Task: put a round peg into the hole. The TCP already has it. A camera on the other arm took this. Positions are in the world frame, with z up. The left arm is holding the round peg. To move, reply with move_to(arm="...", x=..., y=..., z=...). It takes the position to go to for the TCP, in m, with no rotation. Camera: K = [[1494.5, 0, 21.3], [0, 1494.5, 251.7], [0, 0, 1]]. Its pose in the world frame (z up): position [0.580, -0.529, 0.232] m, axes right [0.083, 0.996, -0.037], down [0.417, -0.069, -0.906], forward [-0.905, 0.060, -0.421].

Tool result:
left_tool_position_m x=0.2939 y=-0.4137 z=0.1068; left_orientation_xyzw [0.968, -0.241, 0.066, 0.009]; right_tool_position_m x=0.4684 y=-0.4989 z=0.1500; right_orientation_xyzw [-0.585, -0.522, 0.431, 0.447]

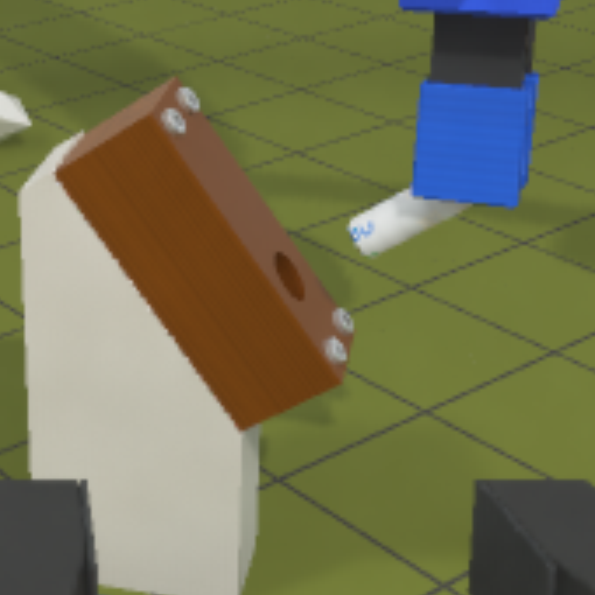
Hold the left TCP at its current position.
move_to(arm="left", x=0.2939, y=-0.4137, z=0.1068)
